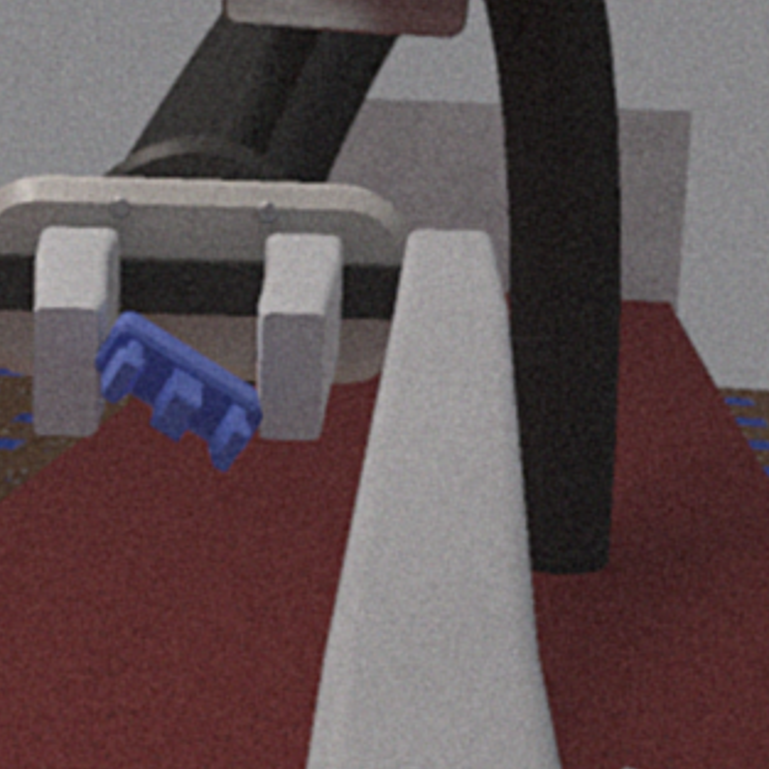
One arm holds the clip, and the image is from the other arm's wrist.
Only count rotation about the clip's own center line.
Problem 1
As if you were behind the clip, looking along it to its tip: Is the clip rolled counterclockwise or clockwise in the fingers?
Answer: Counterclockwise
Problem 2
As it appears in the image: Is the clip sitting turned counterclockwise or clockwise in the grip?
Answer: Clockwise
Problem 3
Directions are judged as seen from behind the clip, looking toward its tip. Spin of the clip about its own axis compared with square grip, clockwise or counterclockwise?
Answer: Counterclockwise
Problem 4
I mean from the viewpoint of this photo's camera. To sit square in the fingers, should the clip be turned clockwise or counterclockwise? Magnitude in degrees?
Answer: 32° counterclockwise
